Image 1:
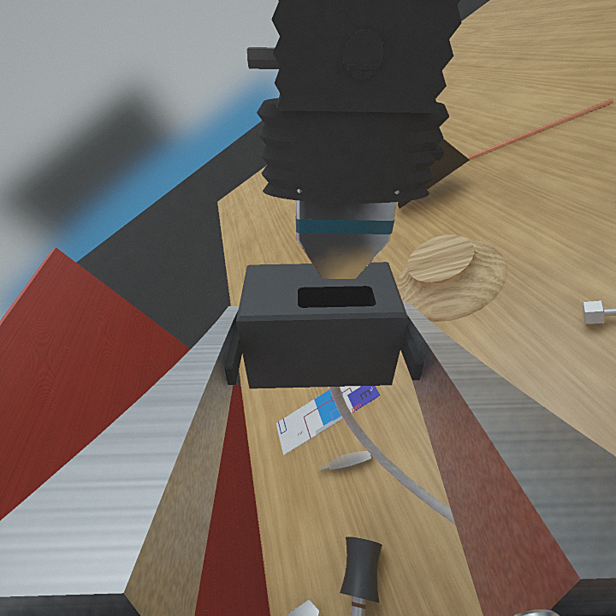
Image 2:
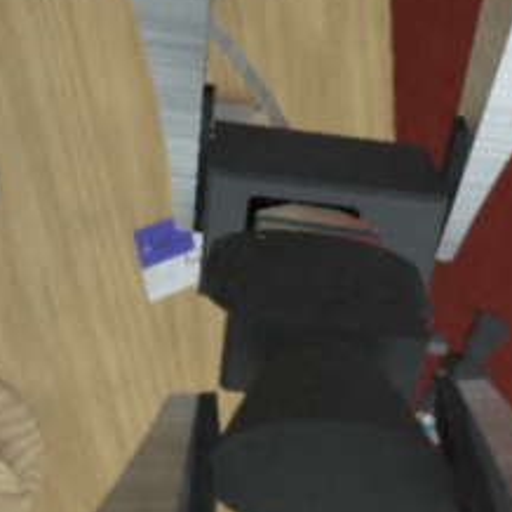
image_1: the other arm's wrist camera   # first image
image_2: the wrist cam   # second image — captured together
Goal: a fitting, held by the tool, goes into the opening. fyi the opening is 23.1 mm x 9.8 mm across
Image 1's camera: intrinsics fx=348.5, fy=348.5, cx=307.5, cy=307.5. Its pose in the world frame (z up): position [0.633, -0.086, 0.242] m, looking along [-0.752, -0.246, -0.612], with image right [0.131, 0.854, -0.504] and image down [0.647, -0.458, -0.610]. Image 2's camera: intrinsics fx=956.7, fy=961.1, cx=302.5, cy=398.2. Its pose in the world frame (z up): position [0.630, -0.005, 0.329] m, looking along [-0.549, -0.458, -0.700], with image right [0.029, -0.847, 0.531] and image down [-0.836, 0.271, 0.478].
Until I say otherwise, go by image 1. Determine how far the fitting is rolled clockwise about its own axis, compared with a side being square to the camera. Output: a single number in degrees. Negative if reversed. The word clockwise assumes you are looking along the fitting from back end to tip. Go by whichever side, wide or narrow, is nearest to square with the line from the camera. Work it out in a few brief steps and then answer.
Across its tip, its midline runs from [321, 274] to [355, 274]
Square to the camera, that would run from [321, 273] to [355, 276]
So it's rolled about 7° anticlockwise
Answer: -7
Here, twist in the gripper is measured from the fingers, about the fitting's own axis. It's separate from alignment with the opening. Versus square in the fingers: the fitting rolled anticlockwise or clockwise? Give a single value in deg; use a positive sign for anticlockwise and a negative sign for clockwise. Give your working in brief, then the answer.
Across its tip, its midline runs from [321, 274] to [355, 274]
Square in the fingers, that would run from [321, 276] to [354, 272]
So it's rolled about 11° clockwise
Answer: -11
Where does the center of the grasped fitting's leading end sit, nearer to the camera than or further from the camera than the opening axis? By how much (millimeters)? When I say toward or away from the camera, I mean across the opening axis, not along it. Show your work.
Image 1: tip at [338, 274], opening at [335, 296]
Image 2: tip at [312, 215], opening at [302, 224]
Let g be the gap along the axis, d the offset away from image 1's camera, and s the offset to the right in image 1
s ≈ 0.4 mm
In image 1 it looks 5.7 mm out along the axis: 0.78 g + 0.63 d = 5.7
In image 2 it looks -1.3 mm out along the axis: 0.39 g + 0.87 d - 0.31 s = -1.3
Solving: g = 13.2 mm, d = -7.3 mm
Answer: 7.3 mm nearer
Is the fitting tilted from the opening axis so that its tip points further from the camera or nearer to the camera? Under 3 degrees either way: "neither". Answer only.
neither
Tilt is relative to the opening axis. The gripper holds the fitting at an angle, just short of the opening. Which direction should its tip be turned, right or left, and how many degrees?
Right, 2 degrees
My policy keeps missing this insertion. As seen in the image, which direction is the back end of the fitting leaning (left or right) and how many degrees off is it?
Right, 2 degrees
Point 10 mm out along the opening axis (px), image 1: [337, 268]
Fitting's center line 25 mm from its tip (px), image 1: [347, 180]
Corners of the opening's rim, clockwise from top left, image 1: [297, 287], [371, 285], [376, 306], [297, 308]
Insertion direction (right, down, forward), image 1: [0.01, 0.76, 0.65]
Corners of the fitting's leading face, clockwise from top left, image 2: [290, 203], [337, 210], [334, 227], [287, 221]
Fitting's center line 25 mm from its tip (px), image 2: [316, 269]
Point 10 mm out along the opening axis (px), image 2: [303, 244]
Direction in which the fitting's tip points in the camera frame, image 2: [-0.02, -0.52, 0.85]
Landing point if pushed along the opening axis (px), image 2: [309, 189]
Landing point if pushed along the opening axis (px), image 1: [336, 312]
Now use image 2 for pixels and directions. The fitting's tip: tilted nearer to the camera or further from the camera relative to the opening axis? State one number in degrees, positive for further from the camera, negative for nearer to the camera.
2
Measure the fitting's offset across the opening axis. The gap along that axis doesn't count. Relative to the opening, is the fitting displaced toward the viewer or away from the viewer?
Toward the viewer
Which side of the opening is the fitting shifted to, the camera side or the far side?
The camera side, 7.1 mm.
